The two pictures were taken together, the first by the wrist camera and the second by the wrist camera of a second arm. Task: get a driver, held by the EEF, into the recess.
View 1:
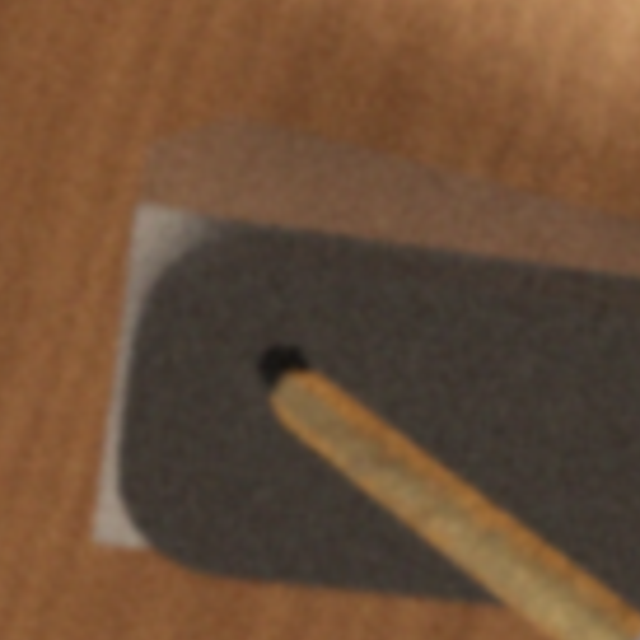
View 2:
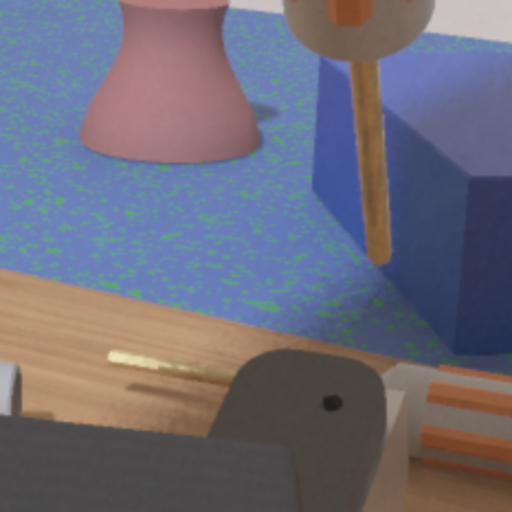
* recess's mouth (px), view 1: (283, 368)
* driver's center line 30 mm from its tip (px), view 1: (522, 569)
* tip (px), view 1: (298, 397)
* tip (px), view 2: (379, 255)
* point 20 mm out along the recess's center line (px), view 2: (322, 298)
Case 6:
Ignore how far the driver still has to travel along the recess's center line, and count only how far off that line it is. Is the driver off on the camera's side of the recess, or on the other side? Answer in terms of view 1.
the camera's side
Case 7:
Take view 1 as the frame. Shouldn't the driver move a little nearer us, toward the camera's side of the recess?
No
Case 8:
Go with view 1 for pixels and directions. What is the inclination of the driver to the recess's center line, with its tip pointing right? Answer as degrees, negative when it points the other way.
-19
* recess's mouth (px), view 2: (331, 402)
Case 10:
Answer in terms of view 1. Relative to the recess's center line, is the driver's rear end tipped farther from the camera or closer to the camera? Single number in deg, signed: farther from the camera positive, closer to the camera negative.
-2
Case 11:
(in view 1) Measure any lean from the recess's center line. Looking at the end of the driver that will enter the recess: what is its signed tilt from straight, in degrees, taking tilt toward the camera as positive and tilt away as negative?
-2°
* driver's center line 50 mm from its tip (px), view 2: (360, 18)
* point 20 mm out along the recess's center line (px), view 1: (284, 477)
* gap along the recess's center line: 28.7 mm
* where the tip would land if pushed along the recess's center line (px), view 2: (388, 410)
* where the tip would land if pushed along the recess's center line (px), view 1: (294, 249)
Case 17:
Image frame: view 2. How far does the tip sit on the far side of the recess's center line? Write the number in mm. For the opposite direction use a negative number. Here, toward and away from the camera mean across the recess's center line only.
-2.2
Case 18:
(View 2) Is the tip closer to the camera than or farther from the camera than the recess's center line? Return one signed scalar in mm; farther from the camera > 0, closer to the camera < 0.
-2.2
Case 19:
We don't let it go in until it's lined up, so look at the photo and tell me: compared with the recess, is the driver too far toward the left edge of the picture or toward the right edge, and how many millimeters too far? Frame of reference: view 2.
Toward the right edge, 7.8 mm
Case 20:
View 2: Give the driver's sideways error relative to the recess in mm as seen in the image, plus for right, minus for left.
+7.8 mm
